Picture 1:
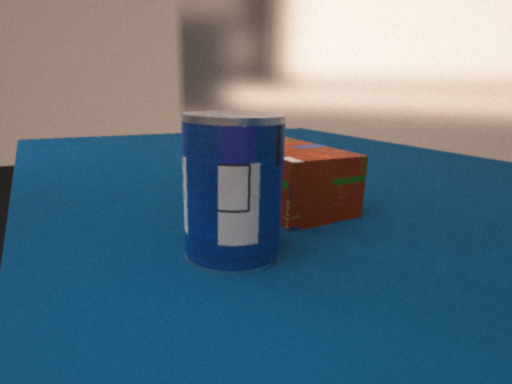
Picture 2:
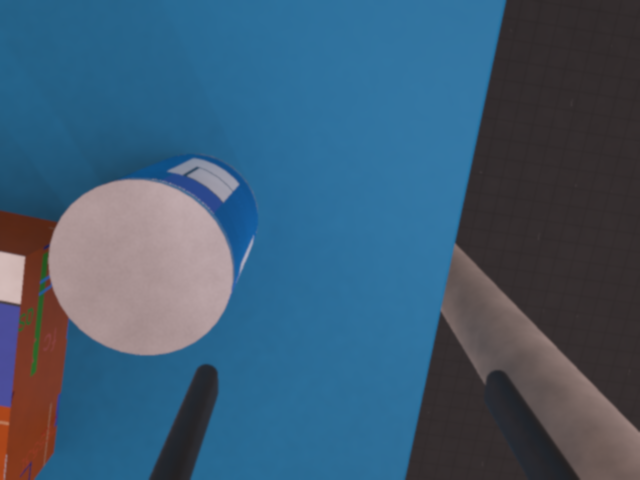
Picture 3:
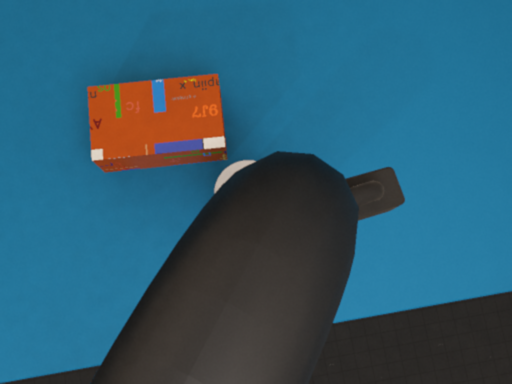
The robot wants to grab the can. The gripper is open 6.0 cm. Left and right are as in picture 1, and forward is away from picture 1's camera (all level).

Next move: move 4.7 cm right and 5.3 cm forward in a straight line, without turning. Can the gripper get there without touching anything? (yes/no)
yes
